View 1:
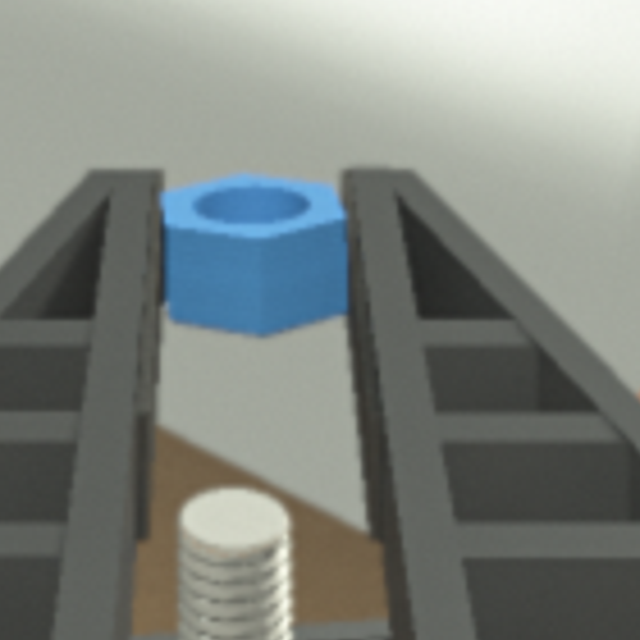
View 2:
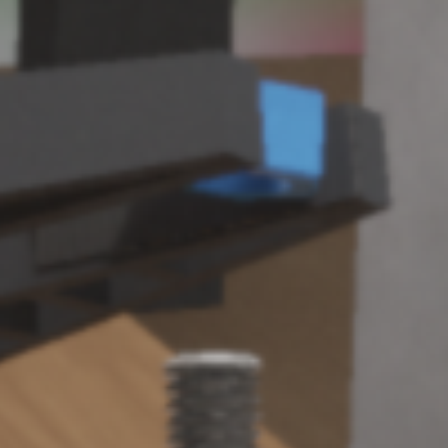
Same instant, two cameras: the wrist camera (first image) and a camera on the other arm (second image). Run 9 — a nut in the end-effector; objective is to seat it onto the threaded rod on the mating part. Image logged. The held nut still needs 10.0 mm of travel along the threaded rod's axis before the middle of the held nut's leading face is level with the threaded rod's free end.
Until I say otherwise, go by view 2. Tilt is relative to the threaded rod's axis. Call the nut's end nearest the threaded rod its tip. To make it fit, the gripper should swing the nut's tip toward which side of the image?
Right
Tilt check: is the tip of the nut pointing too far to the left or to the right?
left
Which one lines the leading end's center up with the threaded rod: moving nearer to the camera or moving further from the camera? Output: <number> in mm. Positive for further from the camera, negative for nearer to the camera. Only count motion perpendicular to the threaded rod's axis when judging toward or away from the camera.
+3
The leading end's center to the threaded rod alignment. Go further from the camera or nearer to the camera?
further
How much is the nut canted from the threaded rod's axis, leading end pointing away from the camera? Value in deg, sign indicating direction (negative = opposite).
+2
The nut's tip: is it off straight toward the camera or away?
Away, by 2°.
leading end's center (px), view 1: [254, 302]
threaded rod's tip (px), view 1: [233, 517]
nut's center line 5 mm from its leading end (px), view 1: [251, 206]
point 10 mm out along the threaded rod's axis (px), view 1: [231, 327]
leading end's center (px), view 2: [237, 182]
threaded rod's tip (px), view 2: [211, 361]
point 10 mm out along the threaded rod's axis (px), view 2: [208, 193]
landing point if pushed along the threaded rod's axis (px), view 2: [242, 354]
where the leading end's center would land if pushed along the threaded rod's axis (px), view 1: [255, 486]
